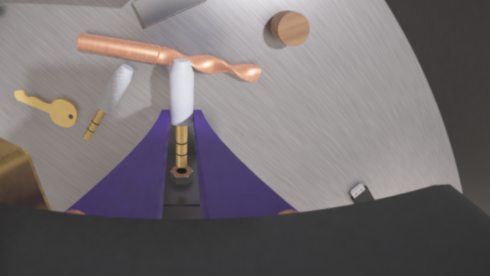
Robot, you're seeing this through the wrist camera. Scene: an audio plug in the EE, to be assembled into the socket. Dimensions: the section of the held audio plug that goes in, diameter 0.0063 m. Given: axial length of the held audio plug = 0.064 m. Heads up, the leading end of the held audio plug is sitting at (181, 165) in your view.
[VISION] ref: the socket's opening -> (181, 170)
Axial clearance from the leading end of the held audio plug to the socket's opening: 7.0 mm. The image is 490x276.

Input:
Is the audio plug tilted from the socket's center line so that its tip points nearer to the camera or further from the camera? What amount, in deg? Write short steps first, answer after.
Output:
If it were straight, the audio plug would be seen about 54° from end-on
It's seen about 54° from end-on
Its back end leans 54 - 54 = 0°
So: 0°
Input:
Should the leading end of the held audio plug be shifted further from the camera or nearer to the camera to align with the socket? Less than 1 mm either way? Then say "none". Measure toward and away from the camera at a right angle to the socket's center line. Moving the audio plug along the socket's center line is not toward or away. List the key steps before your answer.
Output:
Tip at (181, 165), socket at (181, 170)
Gap along the axis ≈ 7.0 mm
Pushed straight in, it lands at (181, 175)
Its miss has a component of 4.3 px nearer to the camera
Scale that way ≈ 0.97 px/mm
Offset = 4.3 / 0.97 = 4.4 mm
So: Further
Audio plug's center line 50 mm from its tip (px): (181, 86)
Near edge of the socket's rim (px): (181, 174)
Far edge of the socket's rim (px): (181, 167)
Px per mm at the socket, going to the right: 1.6
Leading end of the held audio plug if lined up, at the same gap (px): (181, 161)
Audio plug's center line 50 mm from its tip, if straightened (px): (181, 86)
